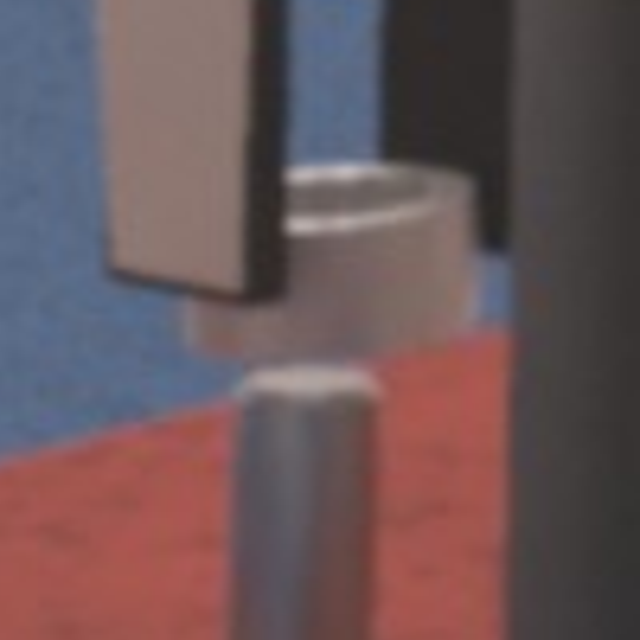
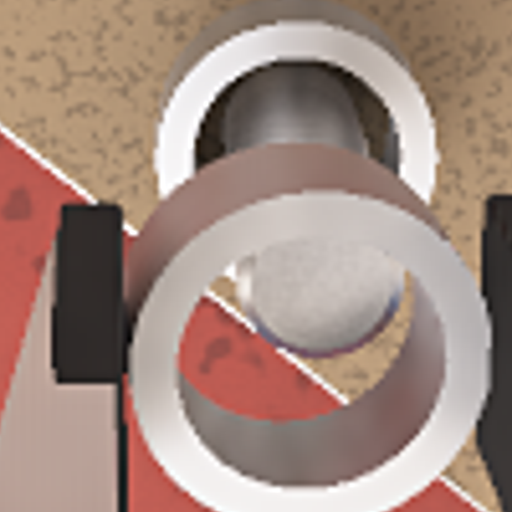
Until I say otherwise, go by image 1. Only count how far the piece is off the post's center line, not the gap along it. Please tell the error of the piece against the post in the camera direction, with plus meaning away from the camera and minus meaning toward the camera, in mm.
+2.0 mm
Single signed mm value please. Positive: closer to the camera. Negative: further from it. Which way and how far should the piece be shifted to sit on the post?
2.0
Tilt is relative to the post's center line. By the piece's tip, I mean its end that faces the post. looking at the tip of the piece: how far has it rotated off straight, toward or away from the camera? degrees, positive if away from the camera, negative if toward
+2.4°
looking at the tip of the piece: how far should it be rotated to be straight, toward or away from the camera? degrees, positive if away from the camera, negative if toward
-2.4°
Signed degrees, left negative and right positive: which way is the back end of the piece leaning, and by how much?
-4.9°
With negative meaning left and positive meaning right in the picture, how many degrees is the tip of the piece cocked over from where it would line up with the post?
4.9°
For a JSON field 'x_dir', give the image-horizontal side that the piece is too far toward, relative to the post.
right
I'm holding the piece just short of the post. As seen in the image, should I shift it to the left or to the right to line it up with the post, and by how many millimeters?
To the left, 2.2 mm
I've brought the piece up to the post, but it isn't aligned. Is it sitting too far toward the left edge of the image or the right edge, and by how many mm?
The right edge, 2.2 mm
